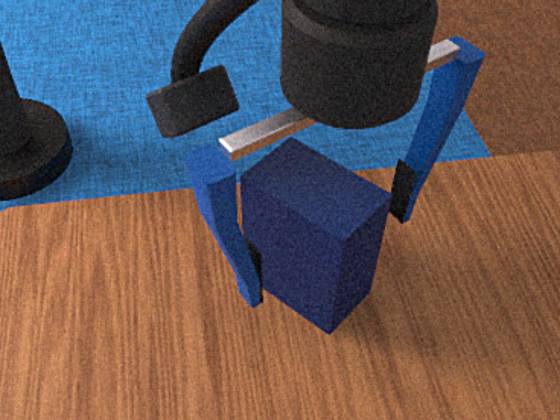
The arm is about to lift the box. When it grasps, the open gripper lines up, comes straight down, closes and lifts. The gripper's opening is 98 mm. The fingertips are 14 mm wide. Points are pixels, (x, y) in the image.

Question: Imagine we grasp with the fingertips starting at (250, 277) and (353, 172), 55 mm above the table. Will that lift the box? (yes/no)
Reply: yes
